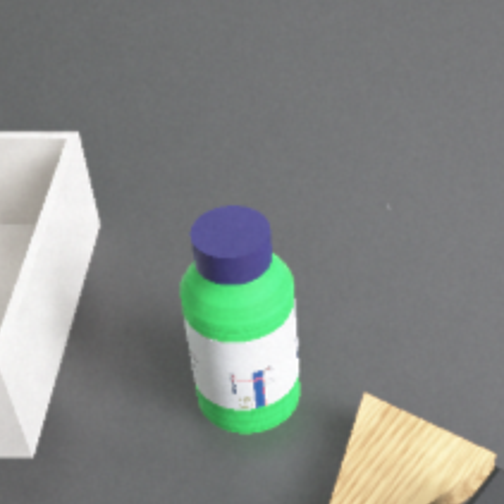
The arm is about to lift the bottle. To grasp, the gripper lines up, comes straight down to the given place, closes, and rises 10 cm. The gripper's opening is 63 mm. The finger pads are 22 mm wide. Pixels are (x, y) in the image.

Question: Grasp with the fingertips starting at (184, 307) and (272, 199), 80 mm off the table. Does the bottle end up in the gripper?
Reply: Yes.
